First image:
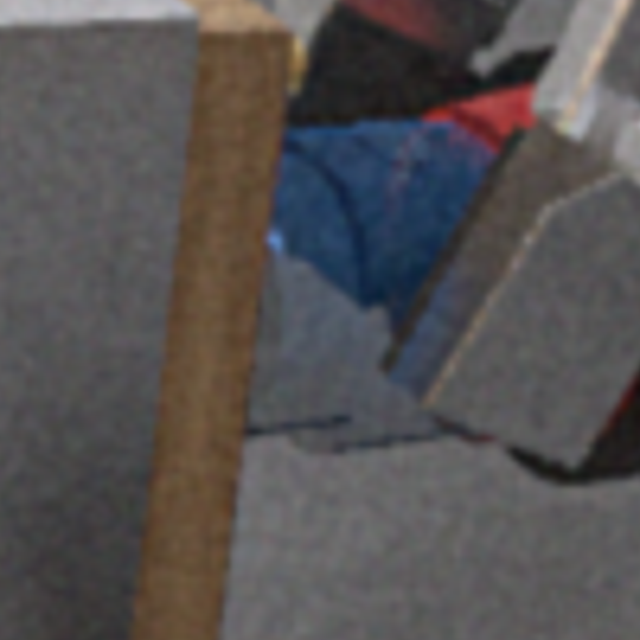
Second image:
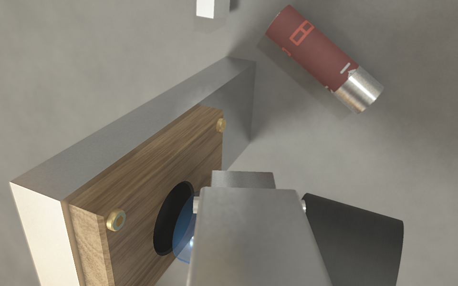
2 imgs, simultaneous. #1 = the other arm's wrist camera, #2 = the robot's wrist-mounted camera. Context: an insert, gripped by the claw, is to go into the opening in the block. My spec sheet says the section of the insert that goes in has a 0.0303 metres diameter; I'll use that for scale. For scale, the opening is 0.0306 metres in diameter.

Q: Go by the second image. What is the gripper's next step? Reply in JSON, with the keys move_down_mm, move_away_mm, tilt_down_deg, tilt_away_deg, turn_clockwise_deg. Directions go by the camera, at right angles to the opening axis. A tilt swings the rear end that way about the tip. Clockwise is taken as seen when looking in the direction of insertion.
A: {"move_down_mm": 0.0, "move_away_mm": 0.1, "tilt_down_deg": 0, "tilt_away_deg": 0, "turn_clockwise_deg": 0}

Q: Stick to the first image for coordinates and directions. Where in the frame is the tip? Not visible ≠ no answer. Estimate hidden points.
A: (221, 300)

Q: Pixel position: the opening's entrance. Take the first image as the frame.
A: (158, 307)

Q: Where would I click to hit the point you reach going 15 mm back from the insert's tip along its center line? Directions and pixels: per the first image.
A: (342, 287)

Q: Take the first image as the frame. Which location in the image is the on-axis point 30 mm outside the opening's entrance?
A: (400, 281)

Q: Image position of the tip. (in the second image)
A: (191, 223)

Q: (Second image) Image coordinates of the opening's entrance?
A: (175, 218)

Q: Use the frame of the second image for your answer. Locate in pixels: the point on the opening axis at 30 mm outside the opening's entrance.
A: (240, 241)

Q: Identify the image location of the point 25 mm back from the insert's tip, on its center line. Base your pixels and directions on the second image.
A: (246, 243)

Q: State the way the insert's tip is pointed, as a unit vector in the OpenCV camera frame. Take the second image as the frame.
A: [-0.91, -0.24, 0.35]

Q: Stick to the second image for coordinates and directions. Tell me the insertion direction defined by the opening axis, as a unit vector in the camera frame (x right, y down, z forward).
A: [-0.91, -0.24, 0.35]

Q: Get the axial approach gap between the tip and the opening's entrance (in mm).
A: 8

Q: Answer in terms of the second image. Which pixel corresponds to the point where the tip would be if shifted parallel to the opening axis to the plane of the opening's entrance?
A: (175, 217)

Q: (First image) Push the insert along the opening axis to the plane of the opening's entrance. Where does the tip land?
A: (158, 307)
